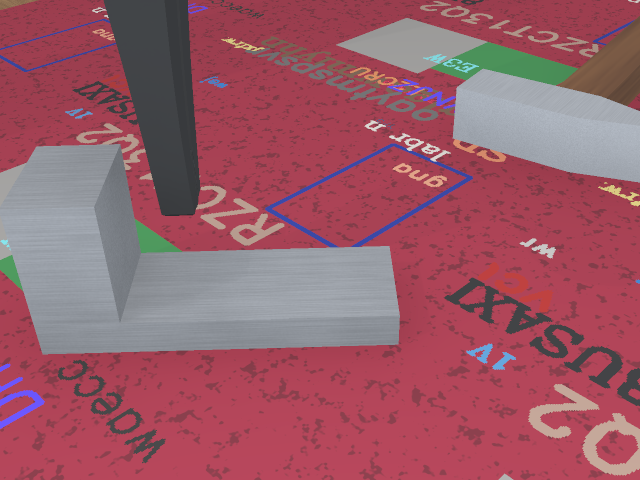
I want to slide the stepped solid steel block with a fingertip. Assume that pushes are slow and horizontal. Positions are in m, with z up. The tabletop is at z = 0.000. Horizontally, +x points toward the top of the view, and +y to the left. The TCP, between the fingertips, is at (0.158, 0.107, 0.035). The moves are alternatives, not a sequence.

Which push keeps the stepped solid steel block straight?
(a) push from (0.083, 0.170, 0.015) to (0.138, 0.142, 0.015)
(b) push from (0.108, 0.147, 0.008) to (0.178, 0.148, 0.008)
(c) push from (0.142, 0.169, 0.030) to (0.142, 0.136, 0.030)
(c)

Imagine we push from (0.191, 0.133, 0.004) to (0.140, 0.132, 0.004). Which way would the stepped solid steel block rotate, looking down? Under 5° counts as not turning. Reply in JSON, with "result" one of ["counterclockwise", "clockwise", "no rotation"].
{"result": "counterclockwise"}

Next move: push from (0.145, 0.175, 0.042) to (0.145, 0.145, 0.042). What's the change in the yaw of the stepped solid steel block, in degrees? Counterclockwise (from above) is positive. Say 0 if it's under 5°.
0

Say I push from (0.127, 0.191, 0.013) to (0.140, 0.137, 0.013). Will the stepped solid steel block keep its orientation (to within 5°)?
Yes.

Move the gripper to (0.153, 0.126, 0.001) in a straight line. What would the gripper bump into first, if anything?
The stepped solid steel block

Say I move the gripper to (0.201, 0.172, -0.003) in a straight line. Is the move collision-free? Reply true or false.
false

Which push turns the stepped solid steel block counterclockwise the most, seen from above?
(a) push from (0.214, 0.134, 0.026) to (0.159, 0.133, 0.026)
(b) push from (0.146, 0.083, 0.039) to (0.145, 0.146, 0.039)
(a)

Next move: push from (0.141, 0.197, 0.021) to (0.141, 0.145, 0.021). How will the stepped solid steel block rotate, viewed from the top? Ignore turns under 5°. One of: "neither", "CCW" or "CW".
neither

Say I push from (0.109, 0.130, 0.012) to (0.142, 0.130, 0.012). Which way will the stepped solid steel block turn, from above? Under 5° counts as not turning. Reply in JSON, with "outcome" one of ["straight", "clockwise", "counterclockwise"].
{"outcome": "clockwise"}

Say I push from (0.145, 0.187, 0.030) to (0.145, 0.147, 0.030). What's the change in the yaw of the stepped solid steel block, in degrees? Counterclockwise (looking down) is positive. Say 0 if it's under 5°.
0
